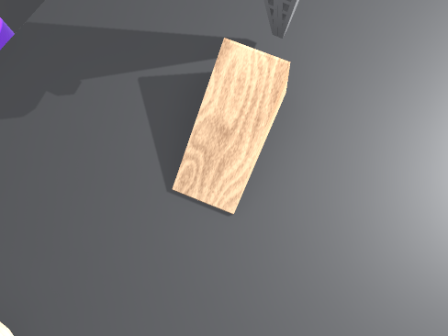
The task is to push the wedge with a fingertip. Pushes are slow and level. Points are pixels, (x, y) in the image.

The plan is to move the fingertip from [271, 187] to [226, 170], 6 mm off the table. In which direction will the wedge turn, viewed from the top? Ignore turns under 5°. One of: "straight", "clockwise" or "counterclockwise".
clockwise
